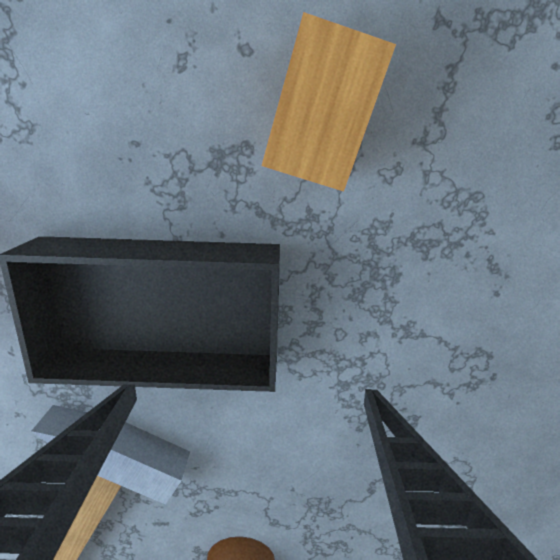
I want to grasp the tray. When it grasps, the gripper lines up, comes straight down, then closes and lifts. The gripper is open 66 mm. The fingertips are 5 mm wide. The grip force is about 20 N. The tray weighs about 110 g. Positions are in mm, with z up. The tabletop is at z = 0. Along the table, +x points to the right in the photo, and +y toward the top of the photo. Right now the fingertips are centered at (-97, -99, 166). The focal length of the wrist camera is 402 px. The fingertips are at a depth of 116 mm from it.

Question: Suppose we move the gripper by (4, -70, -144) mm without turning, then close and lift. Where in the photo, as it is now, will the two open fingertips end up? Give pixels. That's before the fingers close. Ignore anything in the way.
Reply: (228, 346) and (324, 348)

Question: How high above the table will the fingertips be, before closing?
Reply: 23 mm

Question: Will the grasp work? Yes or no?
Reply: Yes

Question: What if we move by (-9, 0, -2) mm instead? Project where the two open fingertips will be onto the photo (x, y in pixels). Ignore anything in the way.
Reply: (108, 387) and (332, 392)

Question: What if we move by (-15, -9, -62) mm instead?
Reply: (155, 321) and (304, 324)

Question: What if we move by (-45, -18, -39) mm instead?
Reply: (64, 367) and (229, 370)

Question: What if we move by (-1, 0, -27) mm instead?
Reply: (161, 344) and (349, 347)

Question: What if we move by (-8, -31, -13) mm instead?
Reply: (137, 443) and (327, 447)

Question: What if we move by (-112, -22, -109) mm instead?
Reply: (12, 302) and (128, 304)

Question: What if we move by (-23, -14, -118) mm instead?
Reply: (172, 285) and (286, 287)

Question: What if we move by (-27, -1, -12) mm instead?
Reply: (63, 371) and (270, 374)
